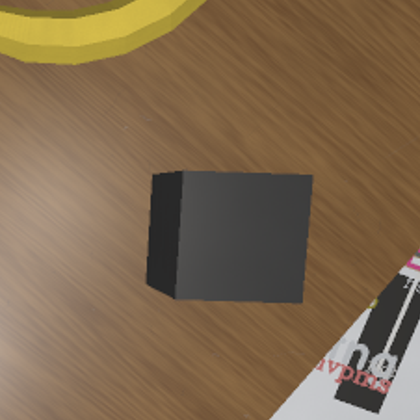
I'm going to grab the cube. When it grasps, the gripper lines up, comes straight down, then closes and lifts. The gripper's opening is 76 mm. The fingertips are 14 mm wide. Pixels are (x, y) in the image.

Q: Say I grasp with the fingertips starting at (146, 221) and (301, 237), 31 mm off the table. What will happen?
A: It's held firmly, and lifts cleanly.
